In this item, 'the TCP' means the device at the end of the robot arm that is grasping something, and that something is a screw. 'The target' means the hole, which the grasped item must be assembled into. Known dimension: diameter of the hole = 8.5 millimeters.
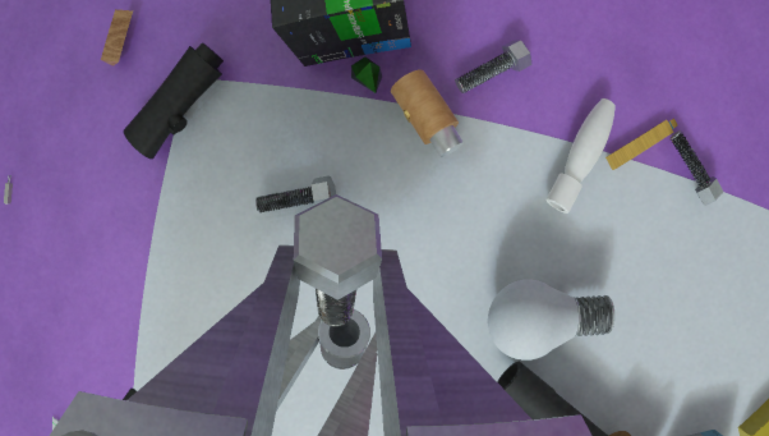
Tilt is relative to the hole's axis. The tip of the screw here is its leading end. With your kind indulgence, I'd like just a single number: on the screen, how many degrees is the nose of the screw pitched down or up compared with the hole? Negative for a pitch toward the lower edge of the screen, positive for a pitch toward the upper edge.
-2°
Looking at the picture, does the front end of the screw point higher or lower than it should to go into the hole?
lower
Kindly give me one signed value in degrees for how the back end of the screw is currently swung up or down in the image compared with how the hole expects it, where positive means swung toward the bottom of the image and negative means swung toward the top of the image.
-2°
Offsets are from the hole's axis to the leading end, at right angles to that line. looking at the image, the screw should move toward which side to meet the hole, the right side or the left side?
the right side
